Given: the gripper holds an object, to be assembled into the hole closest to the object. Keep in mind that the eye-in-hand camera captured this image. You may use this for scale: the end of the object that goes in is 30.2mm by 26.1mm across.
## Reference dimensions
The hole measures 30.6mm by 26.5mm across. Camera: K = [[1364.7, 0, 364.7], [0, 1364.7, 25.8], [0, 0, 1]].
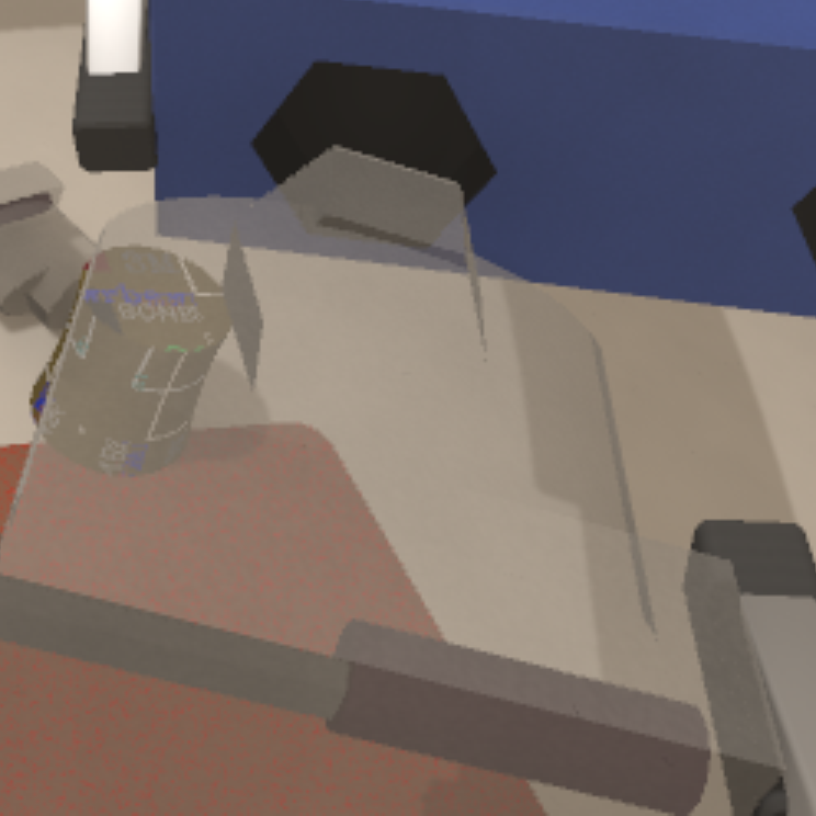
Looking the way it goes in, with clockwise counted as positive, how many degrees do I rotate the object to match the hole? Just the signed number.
-15.7

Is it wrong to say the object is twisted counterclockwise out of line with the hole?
Yes

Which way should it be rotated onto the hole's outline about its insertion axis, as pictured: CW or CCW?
CCW

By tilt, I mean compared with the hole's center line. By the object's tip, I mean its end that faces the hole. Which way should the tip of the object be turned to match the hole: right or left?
Right

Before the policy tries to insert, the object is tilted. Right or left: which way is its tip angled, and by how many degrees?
Left, 5.3 degrees

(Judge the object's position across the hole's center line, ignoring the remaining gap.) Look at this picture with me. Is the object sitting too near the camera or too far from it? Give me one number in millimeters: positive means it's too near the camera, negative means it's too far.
-4.0 mm

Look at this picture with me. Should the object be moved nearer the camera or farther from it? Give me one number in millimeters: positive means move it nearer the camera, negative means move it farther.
+4.0 mm

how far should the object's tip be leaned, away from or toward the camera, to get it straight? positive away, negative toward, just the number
-3.8°
